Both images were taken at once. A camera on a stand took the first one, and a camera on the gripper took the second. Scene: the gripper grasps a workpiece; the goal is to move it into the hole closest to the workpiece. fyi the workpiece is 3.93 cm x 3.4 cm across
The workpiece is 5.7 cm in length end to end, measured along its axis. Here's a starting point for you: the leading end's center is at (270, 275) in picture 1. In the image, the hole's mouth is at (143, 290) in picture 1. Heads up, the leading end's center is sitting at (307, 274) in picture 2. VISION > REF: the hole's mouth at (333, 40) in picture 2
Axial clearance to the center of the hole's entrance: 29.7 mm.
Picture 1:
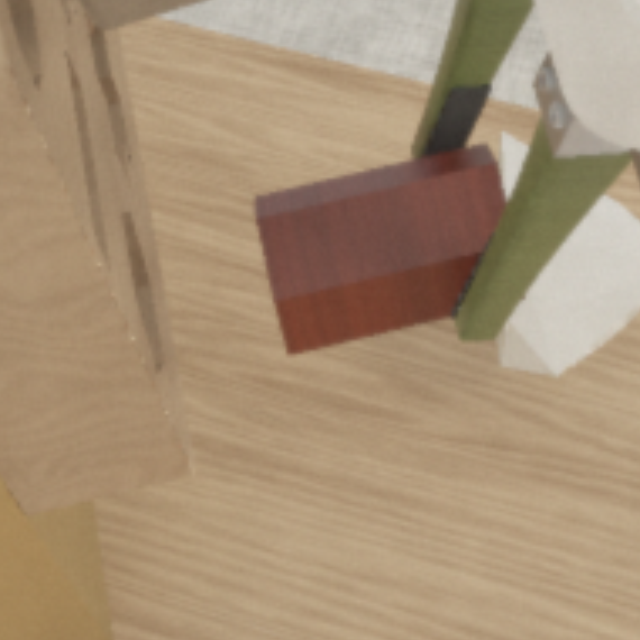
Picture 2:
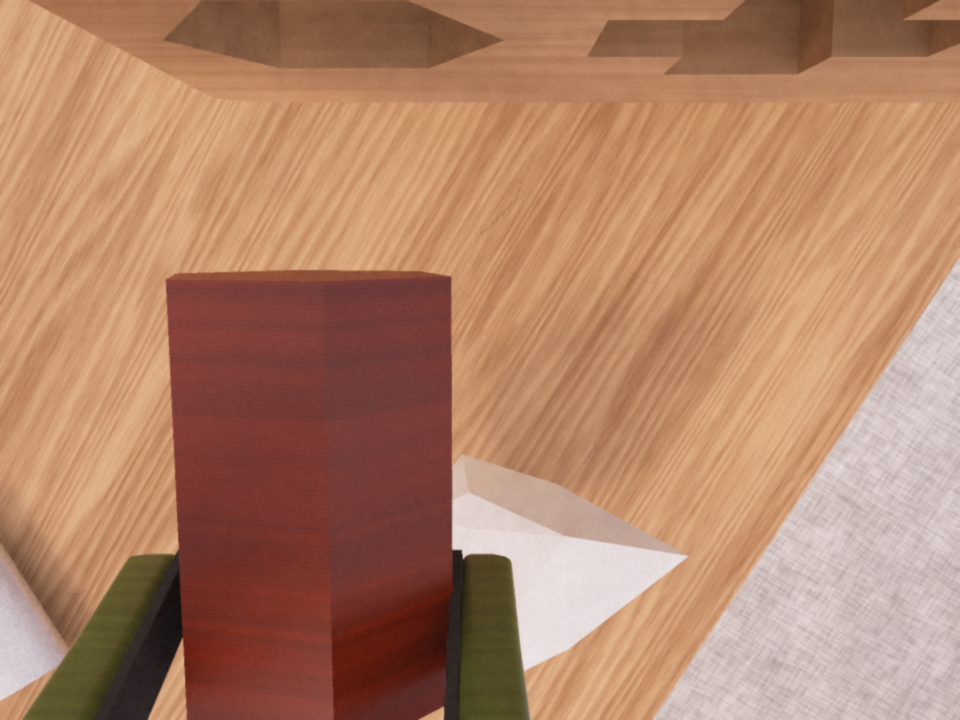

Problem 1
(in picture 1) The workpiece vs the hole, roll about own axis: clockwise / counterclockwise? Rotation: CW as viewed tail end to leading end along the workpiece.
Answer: counterclockwise

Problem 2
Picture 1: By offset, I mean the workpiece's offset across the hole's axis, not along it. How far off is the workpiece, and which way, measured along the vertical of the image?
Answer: 3.5 mm toward the bottom

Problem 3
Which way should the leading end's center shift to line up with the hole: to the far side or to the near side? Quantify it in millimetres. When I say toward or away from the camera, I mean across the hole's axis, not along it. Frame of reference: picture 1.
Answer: far side, 2.0 mm

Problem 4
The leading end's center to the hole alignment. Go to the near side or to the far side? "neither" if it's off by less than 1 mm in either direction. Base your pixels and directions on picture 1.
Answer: far side

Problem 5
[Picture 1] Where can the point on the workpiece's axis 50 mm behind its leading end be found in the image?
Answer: (477, 226)

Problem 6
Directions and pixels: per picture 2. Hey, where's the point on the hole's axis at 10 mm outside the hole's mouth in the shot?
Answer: (335, 121)

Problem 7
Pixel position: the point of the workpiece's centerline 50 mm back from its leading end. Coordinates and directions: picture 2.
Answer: (317, 635)

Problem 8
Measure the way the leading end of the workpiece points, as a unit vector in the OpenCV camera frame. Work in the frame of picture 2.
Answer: [0.00, -0.99, -0.14]

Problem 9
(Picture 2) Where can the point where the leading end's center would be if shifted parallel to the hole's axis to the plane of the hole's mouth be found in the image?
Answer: (301, 39)

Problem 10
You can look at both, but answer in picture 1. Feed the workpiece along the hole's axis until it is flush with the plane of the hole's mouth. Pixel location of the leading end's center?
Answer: (145, 305)
